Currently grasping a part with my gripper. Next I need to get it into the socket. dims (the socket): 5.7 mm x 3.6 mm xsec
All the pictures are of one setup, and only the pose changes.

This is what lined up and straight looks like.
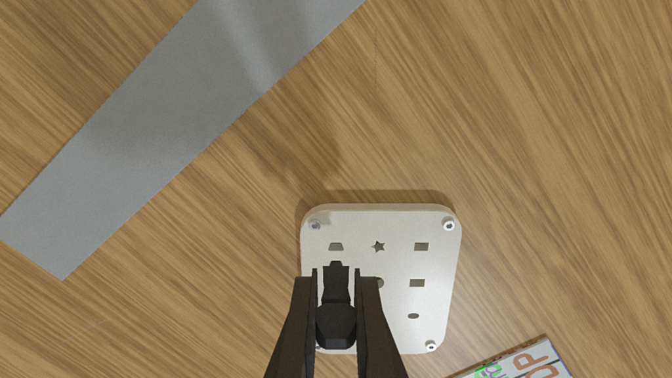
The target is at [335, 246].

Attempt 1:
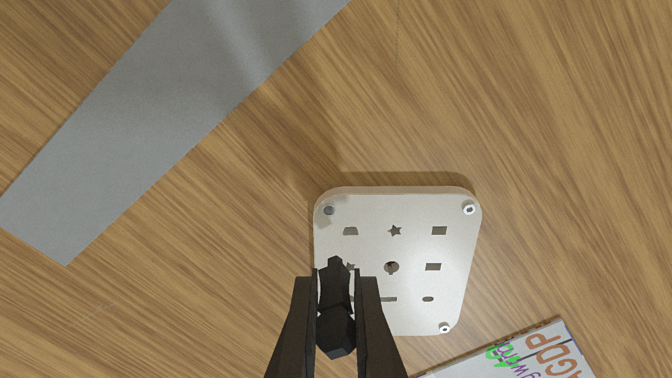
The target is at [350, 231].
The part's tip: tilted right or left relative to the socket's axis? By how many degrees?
1° left

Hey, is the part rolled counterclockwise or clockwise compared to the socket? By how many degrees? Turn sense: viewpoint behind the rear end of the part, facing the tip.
28° counterclockwise
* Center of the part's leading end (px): [334, 259]
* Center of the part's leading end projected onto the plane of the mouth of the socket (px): [333, 243]

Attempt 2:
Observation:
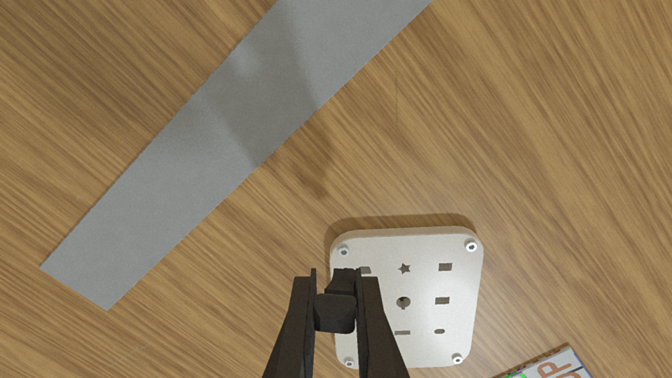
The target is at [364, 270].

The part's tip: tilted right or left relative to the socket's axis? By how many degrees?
9° right

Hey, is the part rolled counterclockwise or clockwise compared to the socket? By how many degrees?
2° clockwise
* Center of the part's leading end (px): [348, 272]
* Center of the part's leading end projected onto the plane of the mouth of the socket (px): [347, 248]
